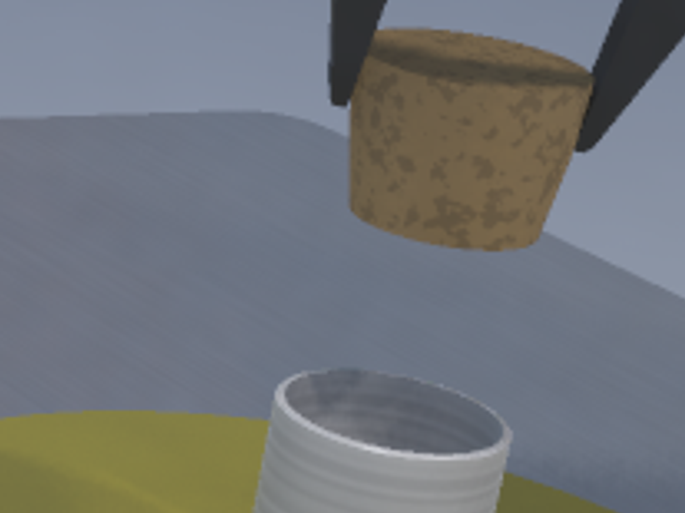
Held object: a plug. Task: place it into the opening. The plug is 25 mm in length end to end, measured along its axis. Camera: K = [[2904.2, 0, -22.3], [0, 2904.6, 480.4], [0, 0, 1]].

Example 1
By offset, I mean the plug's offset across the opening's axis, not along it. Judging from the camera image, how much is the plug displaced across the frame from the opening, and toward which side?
1.6 mm toward the right
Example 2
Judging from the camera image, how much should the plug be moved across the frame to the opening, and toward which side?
1.6 mm toward the left
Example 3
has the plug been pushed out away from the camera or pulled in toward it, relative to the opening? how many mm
pushed out away from the camera, 8.1 mm
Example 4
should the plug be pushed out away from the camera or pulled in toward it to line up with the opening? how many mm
pulled in toward the camera, 8.1 mm
